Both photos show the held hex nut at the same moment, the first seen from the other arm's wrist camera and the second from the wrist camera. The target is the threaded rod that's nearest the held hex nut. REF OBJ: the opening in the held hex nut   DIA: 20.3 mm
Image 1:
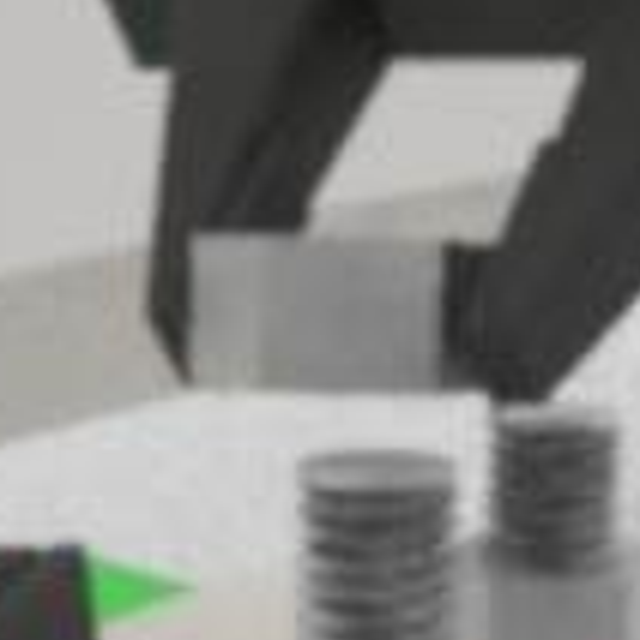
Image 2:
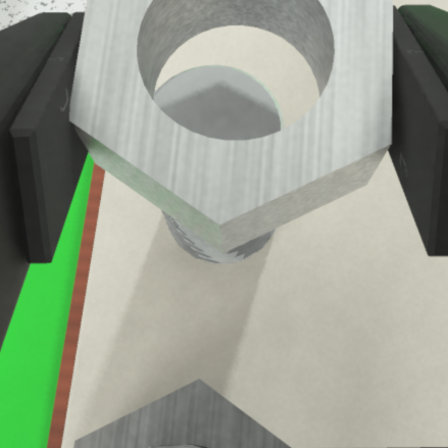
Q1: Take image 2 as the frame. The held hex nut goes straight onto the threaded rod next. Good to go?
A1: Not yet. Swing the held hex nut's back end 4° further from the camera, pivoting on its leading end. Move the held hex nut 3.4 mm to the left. Then guide it straight on.
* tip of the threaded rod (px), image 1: [377, 461]
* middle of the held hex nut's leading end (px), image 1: [350, 387]
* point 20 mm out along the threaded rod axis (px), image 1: [380, 288]
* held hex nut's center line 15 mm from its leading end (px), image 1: [355, 256]
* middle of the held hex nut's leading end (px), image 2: [236, 101]
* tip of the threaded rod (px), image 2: [211, 128]
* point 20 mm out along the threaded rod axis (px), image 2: [202, 60]
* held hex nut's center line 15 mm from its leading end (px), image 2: [235, 53]
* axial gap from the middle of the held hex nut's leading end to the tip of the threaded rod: 8.4 mm
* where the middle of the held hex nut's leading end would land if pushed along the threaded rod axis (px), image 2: [238, 126]
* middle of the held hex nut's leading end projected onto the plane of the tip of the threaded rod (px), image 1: [349, 459]
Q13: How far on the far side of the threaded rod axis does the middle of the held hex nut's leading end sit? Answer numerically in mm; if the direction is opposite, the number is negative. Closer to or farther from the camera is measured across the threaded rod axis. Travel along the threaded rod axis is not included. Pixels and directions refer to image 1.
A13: 1.4
